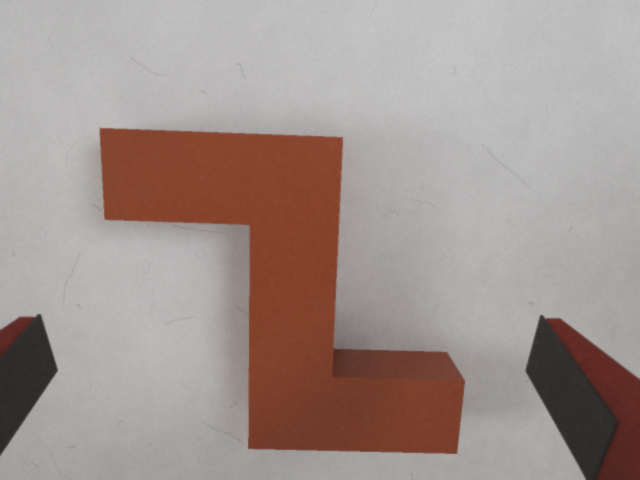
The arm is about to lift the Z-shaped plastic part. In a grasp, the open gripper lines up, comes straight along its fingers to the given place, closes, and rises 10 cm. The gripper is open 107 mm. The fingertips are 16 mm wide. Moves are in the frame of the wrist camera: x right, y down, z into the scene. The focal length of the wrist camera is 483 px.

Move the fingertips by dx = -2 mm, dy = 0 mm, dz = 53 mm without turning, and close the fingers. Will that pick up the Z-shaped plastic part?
Yes.

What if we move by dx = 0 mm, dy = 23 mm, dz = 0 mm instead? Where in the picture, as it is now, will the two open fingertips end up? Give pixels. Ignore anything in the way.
(48, 445) and (530, 444)

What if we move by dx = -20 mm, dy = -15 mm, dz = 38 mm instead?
(52, 264) and (409, 266)

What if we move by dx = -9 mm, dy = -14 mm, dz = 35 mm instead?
(85, 268) and (450, 269)

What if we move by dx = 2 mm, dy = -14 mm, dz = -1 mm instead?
(58, 279) and (543, 281)

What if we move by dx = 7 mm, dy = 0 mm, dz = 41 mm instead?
(149, 314) and (498, 315)

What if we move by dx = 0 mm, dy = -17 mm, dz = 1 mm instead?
(53, 266) and (529, 268)
